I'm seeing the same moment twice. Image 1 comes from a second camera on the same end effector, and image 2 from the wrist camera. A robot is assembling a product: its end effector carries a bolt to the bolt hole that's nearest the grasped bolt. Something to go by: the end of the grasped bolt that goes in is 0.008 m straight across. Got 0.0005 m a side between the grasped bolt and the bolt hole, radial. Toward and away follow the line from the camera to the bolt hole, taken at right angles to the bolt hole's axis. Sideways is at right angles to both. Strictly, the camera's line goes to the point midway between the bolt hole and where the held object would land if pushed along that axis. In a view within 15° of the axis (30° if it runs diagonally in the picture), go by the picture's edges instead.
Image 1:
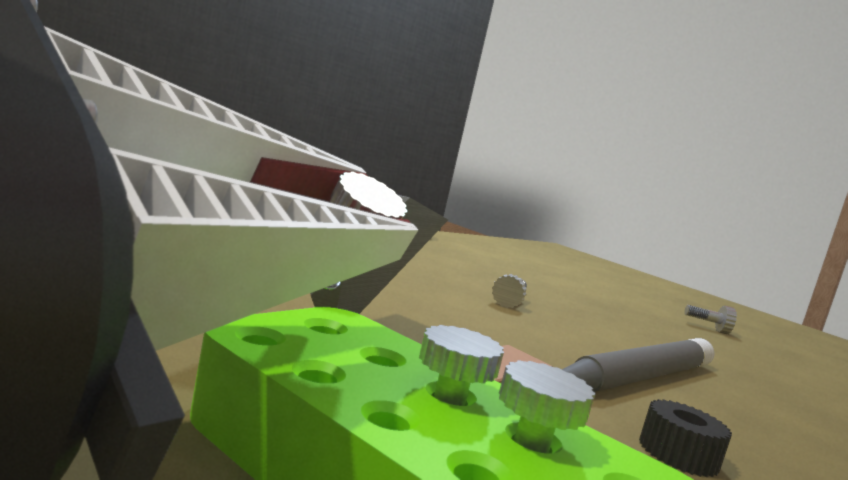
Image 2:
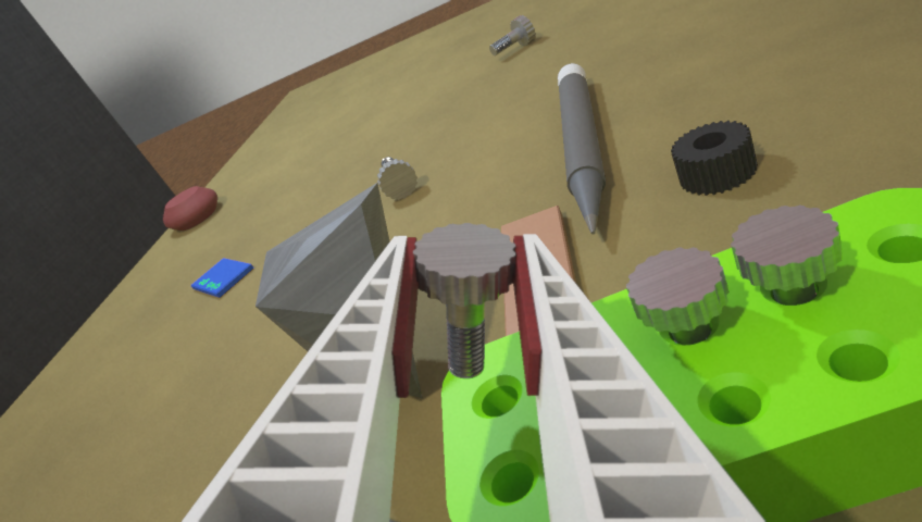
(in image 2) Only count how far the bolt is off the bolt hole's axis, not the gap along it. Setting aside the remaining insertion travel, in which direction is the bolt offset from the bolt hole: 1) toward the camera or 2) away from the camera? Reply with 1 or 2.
1

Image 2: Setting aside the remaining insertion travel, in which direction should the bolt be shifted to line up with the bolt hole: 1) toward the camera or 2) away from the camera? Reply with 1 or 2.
2

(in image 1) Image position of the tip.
(324, 280)

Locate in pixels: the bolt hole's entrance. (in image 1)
(326, 325)

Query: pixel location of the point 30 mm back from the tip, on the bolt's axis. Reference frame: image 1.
(374, 194)

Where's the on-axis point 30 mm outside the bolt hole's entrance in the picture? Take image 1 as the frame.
(347, 223)

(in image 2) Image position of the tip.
(466, 367)

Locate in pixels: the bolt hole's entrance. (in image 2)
(496, 396)

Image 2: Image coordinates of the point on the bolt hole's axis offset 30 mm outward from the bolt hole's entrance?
(439, 300)

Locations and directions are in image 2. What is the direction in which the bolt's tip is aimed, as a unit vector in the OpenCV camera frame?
[0.02, 0.83, 0.55]

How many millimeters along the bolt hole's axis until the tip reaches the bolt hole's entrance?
13.1 mm

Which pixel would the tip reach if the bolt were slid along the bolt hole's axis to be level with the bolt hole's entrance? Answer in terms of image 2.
(490, 406)

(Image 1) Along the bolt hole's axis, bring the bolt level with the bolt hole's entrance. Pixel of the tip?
(315, 324)

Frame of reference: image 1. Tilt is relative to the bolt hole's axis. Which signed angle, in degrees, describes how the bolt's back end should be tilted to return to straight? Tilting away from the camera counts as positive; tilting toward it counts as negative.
+18.1°
